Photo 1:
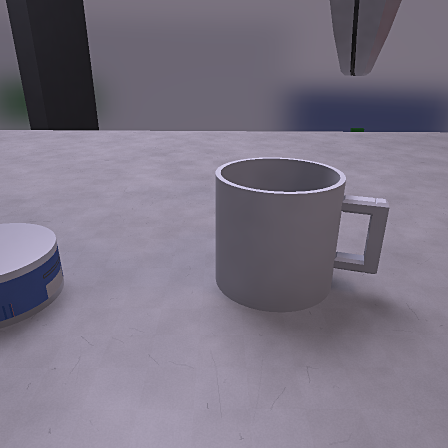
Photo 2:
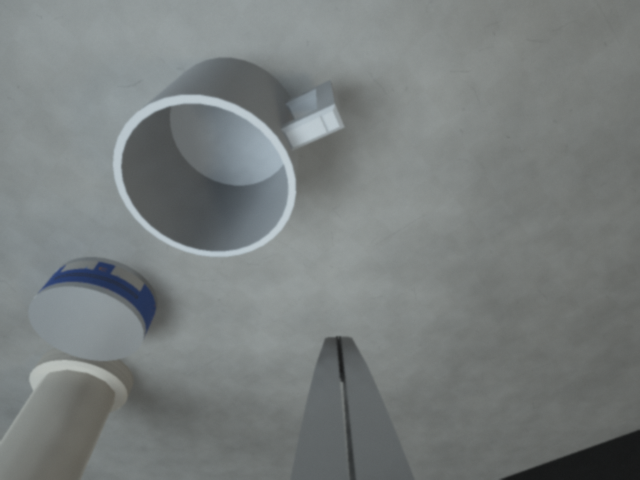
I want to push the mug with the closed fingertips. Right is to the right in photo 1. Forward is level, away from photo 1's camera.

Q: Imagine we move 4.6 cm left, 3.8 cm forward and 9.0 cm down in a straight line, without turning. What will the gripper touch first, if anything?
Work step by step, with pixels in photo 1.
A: Path of the gripper's tip: (355, 75) to (240, 227)
Height above the table: 14.4 cm to 5.4 cm
After 7.6 cm, a finger hits the mug at (268, 192).
Answer: The mug
